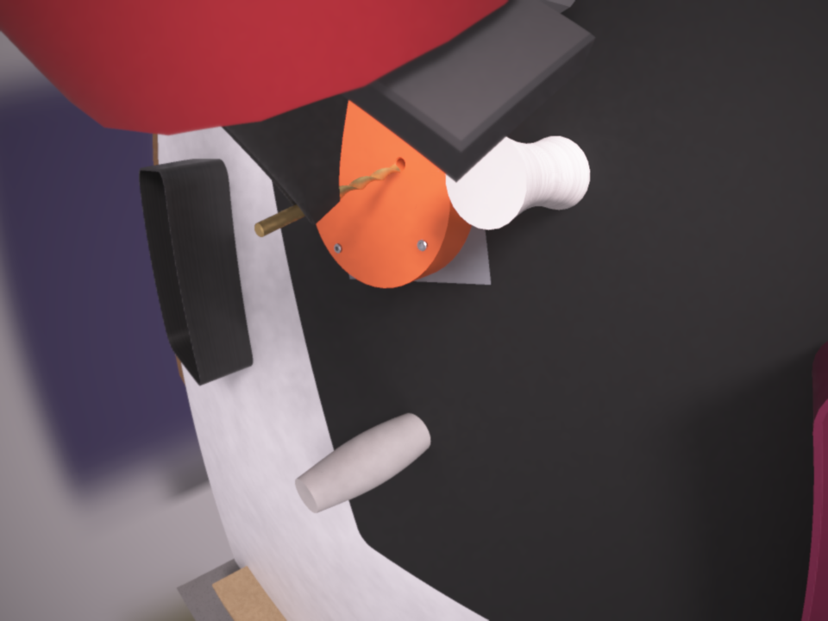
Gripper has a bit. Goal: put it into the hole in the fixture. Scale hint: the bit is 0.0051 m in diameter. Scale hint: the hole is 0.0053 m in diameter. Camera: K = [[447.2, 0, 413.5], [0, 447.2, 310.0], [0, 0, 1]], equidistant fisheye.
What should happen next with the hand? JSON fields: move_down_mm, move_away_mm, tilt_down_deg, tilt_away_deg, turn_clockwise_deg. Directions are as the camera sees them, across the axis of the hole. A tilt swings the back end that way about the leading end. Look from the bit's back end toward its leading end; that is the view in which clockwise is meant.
{"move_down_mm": -1.7, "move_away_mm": -1.5, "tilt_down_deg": -11, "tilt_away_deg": 2, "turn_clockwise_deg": 0}
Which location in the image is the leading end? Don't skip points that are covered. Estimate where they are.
(396, 168)
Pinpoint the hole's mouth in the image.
(399, 164)
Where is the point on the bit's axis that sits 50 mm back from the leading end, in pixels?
(311, 205)
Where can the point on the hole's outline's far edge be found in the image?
(395, 164)
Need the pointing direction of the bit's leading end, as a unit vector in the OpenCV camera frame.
[0.58, -0.48, 0.66]
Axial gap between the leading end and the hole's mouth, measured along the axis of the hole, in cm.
0.06 cm
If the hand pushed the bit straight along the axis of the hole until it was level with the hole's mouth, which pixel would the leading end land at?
(397, 168)
